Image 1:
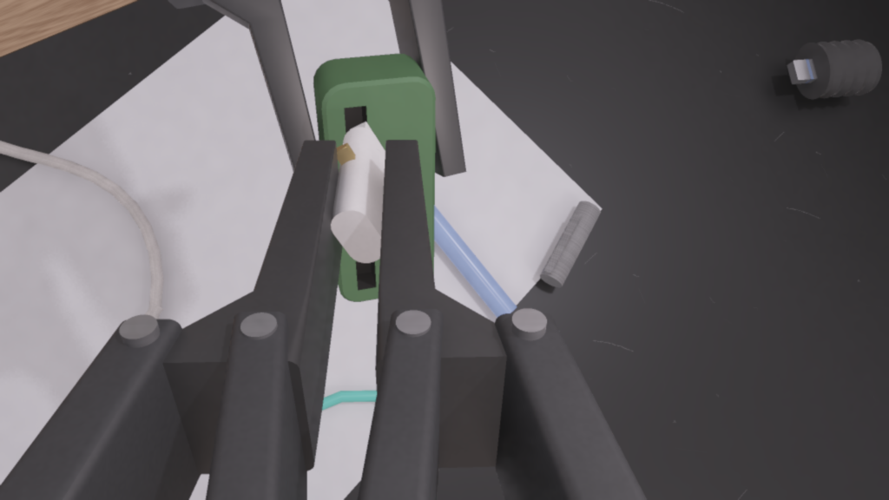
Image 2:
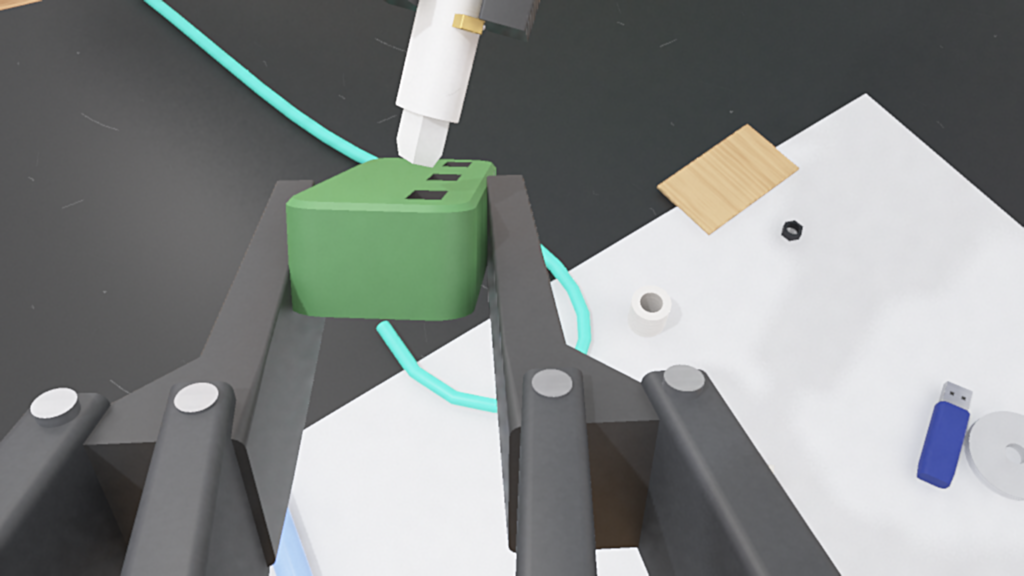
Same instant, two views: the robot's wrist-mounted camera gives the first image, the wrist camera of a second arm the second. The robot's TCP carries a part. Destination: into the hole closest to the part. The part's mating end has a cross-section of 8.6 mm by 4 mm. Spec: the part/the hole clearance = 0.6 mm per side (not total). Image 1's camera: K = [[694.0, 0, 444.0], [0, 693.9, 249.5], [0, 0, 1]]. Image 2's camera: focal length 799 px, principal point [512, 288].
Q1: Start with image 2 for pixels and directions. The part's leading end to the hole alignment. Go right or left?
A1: right

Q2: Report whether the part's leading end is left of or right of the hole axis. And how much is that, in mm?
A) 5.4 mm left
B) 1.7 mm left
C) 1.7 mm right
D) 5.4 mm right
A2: B

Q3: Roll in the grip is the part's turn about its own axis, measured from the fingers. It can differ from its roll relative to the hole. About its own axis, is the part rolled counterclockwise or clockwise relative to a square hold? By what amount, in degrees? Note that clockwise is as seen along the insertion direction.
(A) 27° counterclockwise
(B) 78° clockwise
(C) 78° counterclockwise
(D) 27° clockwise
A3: A

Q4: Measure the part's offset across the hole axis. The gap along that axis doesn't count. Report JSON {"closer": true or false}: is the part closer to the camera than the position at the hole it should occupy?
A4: {"closer": false}

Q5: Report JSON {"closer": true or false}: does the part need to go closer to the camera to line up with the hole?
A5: {"closer": true}

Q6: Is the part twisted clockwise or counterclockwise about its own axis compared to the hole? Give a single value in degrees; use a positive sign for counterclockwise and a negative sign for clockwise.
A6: +27

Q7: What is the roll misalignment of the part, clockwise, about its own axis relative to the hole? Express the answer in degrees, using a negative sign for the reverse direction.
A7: -27

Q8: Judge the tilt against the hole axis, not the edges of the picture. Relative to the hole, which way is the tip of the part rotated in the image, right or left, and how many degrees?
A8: Left, 13 degrees

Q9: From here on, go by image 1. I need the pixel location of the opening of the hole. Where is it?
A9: [356, 126]

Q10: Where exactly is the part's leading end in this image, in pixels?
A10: [368, 136]

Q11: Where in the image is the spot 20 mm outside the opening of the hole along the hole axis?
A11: [373, 167]

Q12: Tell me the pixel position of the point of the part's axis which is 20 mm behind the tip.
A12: [363, 182]

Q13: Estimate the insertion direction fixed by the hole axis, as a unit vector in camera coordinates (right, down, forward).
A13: [-0.28, -0.57, 0.77]

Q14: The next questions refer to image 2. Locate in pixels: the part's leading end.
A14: [415, 160]

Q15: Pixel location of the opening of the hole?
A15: [427, 194]

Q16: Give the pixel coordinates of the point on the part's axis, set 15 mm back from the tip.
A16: [439, 57]

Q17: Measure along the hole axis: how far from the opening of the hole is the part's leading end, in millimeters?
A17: 4.8 mm

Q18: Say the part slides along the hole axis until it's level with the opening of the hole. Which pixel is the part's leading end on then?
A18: [415, 194]

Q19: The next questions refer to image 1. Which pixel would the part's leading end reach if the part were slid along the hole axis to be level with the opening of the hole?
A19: [364, 127]

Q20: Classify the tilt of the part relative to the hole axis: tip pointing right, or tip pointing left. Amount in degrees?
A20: right, 13°

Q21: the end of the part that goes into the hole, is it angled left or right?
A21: right
